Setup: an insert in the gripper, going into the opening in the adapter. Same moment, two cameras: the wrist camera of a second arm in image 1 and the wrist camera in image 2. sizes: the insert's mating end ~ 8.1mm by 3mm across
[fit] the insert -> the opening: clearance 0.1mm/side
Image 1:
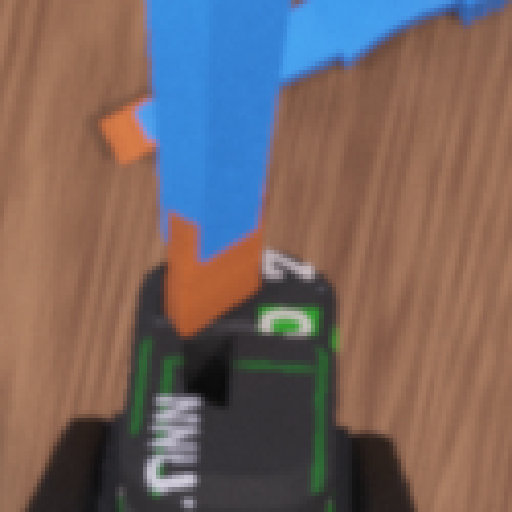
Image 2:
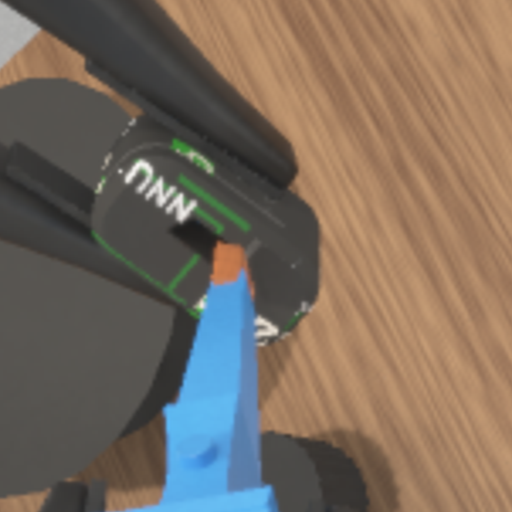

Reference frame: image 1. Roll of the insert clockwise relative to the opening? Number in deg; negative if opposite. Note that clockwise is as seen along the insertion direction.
39

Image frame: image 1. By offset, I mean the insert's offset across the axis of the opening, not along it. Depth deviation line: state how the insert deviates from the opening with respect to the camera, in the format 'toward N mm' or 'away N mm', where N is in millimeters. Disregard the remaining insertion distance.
away 5 mm

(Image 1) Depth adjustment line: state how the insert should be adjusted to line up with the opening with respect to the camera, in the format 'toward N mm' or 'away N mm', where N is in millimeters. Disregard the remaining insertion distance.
toward 5 mm

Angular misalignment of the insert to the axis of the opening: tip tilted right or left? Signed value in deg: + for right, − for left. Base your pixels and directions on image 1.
0

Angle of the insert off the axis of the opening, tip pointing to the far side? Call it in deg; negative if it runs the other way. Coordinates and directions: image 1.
0
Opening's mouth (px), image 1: (207, 366)
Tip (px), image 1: (207, 304)
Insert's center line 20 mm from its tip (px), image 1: (218, 55)
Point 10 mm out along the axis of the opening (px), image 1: (212, 248)
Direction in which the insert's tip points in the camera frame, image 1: [-0.03, 0.74, 0.68]
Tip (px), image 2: (236, 270)
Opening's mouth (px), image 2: (204, 242)
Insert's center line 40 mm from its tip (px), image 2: (217, 456)
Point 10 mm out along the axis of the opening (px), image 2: (199, 282)
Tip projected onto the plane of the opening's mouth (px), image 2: (237, 263)
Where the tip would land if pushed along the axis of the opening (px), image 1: (207, 325)

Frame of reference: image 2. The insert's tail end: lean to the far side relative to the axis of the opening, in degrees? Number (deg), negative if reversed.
0
